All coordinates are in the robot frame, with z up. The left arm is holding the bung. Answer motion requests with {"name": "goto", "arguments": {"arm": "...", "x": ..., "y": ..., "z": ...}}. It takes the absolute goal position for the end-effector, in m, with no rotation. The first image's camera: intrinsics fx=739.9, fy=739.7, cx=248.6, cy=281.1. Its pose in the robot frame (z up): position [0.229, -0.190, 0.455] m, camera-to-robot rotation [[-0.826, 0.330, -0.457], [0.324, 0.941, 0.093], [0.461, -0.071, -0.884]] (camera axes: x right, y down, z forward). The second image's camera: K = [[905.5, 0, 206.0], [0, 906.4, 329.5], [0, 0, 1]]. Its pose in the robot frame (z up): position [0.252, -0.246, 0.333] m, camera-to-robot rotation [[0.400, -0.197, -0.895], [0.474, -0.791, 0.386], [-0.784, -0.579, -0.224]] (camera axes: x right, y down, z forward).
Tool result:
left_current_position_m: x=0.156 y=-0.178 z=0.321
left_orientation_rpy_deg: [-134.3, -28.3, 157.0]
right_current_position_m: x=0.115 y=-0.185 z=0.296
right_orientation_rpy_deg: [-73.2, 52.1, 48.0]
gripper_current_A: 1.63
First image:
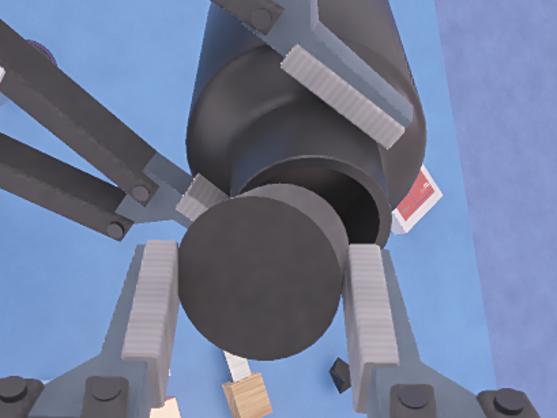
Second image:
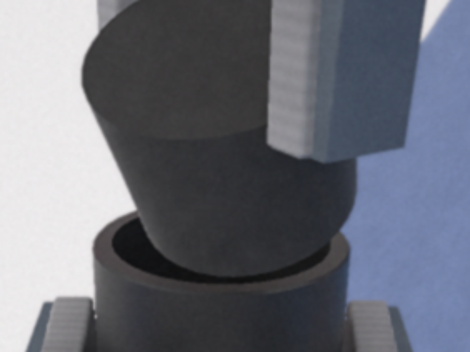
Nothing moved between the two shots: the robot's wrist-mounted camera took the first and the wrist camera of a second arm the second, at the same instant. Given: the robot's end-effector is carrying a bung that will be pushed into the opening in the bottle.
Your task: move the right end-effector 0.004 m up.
{"name": "goto", "arguments": {"arm": "right", "x": 0.115, "y": -0.185, "z": 0.300}}
